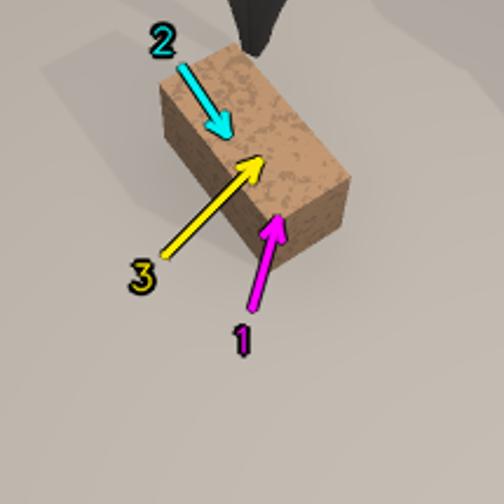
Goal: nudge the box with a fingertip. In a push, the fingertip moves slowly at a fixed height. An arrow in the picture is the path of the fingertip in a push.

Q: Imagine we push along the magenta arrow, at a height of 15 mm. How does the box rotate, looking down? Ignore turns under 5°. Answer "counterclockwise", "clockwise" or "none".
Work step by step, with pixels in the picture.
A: The push goes from (252, 308) to (278, 219).
In the picture, it goes mostly up.
The center of mass is at (251, 156).
The push's line passes right of the center of mass.
Pushing up, right of the center of mass, turns it counterclockwise.
Answer: counterclockwise
